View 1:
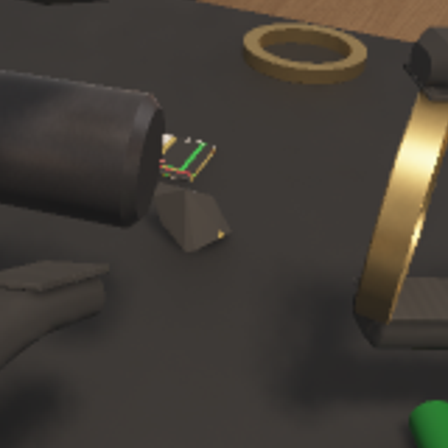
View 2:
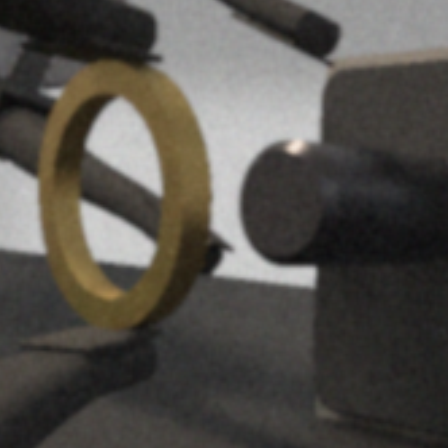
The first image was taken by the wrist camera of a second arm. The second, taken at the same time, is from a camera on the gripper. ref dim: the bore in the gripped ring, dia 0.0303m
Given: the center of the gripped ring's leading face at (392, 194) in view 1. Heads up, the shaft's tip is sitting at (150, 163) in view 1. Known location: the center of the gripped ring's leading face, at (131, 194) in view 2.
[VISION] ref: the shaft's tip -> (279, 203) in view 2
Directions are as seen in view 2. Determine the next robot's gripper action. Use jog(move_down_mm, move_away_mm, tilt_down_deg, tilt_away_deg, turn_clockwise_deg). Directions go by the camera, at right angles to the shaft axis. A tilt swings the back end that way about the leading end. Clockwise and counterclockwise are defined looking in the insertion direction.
jog(0.3, 3.5, -3, -8, 0)
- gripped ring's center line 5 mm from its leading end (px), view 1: (424, 203)
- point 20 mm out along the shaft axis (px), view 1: (271, 184)
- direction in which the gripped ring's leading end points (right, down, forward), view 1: [-0.89, -0.28, 0.37]
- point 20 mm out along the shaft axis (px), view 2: (201, 199)
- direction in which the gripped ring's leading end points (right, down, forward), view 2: [0.84, -0.03, 0.54]
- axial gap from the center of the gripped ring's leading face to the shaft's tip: 0.0387 m
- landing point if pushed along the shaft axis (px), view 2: (294, 202)
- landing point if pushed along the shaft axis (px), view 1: (155, 152)
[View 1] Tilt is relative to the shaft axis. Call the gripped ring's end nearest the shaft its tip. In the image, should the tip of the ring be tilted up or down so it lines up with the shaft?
down
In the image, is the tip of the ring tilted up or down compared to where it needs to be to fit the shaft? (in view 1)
up
